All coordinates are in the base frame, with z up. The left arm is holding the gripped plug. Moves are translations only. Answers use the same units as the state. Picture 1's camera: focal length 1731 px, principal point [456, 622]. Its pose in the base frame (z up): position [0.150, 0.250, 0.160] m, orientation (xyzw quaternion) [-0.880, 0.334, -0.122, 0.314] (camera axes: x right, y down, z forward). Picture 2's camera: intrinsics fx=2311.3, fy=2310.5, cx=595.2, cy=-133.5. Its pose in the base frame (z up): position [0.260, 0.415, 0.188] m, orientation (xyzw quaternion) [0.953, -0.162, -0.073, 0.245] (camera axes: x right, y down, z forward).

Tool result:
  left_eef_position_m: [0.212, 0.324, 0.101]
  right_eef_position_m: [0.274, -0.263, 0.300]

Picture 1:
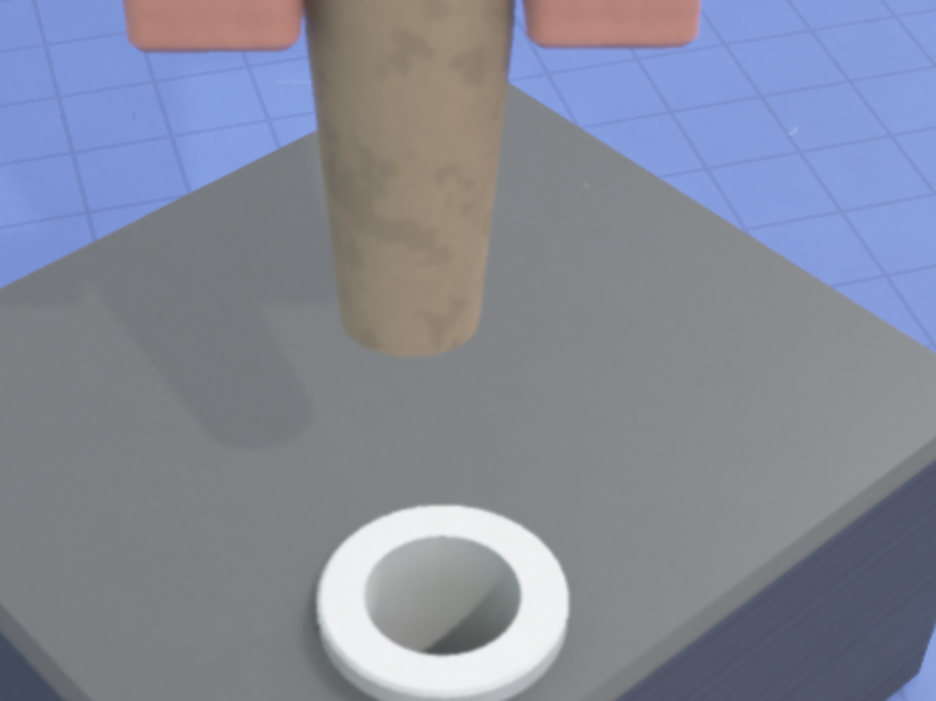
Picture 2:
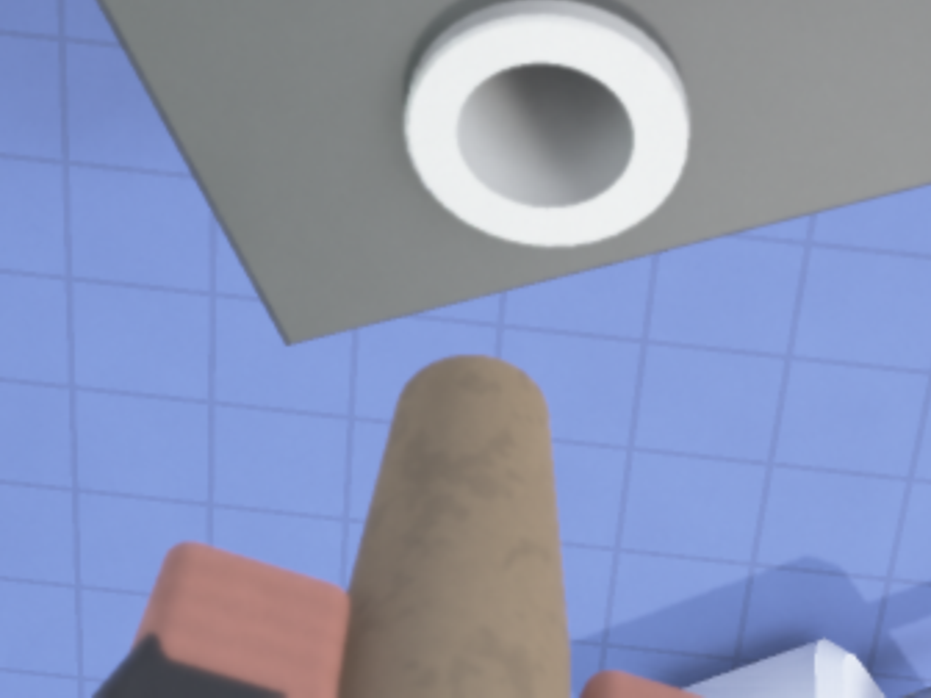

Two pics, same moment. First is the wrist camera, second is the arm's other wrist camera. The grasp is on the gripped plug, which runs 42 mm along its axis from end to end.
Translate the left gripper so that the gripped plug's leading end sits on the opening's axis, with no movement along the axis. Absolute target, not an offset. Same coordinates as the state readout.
[0.214, 0.323, 0.101]
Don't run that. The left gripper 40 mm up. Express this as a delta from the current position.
[0.000, 0.000, 0.040]
